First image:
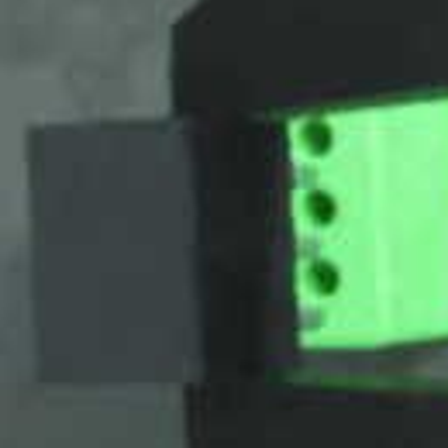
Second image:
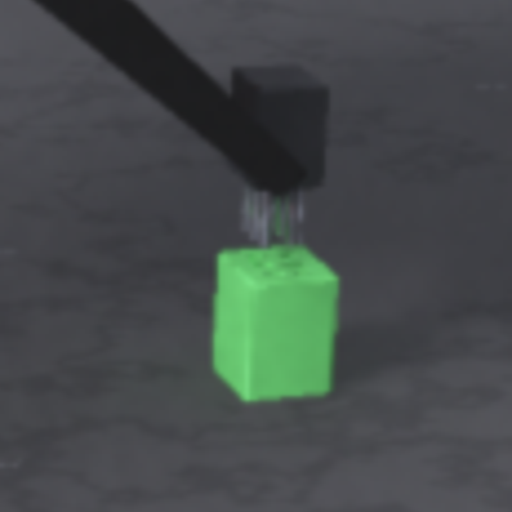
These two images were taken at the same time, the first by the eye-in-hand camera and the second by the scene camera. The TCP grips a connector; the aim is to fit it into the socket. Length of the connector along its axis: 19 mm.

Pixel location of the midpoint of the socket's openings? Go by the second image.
(278, 263)

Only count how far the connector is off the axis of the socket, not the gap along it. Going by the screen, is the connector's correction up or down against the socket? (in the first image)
The correction is up on the screen.

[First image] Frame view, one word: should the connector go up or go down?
up

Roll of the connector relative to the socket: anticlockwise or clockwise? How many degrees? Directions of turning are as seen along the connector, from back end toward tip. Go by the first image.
0°

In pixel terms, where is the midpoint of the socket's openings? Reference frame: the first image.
(283, 210)

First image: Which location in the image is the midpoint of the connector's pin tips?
(276, 247)

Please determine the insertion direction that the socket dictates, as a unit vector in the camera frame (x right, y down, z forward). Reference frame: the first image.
[0.54, 0.03, 0.84]

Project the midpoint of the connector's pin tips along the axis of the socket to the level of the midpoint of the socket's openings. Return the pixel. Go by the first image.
(296, 246)

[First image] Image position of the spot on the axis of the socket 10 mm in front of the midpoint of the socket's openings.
(205, 210)

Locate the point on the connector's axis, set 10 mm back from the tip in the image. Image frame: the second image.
(275, 154)

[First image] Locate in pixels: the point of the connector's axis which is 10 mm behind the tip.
(195, 249)

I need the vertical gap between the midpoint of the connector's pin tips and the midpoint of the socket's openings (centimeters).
0.27

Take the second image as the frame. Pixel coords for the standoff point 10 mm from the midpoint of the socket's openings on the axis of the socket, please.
(283, 180)

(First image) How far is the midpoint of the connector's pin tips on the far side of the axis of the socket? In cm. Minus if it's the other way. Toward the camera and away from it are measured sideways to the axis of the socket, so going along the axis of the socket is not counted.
-0.07

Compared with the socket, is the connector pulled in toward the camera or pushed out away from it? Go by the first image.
Pulled in

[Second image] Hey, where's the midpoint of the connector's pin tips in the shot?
(269, 237)

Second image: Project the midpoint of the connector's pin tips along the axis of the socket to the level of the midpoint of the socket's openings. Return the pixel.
(268, 259)

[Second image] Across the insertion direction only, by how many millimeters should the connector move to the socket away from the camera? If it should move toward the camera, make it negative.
-1.6 mm

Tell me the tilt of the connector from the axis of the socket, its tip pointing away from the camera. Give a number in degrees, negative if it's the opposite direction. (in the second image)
0

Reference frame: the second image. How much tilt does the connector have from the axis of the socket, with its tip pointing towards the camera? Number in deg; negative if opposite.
0
